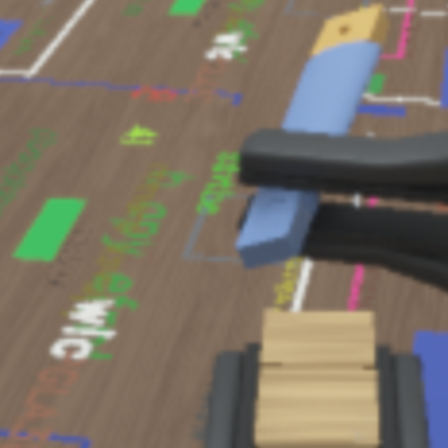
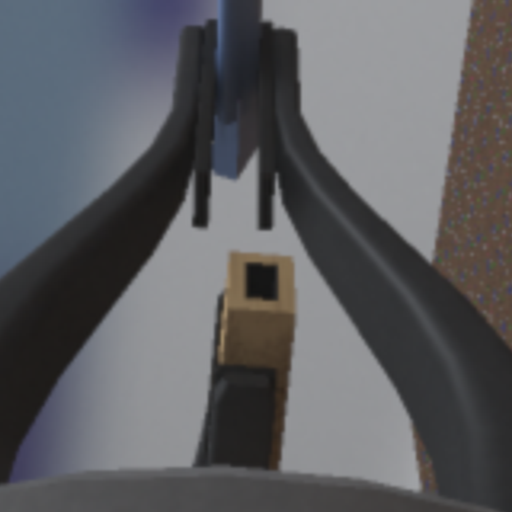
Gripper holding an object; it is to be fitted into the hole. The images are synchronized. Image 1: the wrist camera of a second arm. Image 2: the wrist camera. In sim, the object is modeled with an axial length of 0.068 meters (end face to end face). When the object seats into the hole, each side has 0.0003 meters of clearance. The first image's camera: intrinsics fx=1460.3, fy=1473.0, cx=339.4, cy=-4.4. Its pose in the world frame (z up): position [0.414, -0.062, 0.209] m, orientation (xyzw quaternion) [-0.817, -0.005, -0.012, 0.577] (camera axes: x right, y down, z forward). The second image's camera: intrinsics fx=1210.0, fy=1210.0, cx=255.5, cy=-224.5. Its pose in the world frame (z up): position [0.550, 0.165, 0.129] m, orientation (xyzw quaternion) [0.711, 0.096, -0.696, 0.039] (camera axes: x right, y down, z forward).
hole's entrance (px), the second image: (261, 281)
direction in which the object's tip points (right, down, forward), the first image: [-0.17, 0.37, -0.91]
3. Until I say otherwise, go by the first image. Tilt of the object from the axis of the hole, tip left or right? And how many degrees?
10° left
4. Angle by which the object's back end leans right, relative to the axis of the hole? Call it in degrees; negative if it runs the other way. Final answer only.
10
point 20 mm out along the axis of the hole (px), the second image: (276, 132)
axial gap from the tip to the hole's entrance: 12.1 mm
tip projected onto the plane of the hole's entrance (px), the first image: (261, 308)
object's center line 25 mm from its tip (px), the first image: (306, 151)
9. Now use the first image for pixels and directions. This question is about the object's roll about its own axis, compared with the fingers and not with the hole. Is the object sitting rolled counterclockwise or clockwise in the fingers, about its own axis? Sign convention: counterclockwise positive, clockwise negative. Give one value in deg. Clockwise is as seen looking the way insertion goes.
-22
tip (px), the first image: (265, 253)
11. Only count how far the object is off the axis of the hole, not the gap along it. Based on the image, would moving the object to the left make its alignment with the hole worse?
Yes
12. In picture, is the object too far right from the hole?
No
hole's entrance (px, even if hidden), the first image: (318, 344)
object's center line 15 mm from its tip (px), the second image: (238, 62)
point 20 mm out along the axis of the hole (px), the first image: (319, 254)
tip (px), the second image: (235, 162)
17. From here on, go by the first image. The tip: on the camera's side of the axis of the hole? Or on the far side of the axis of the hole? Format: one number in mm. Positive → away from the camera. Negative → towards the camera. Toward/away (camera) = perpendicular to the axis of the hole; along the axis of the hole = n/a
-4.2
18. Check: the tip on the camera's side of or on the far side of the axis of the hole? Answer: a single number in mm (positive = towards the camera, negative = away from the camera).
4.2
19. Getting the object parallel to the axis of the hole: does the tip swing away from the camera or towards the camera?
towards
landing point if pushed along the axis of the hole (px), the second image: (227, 249)
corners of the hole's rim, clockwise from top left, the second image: (246, 262), (276, 265), (277, 300), (246, 297)
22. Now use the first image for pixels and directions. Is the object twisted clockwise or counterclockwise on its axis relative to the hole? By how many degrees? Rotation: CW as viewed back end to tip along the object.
22° clockwise
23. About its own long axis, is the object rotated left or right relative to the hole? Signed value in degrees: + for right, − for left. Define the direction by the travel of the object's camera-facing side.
-22
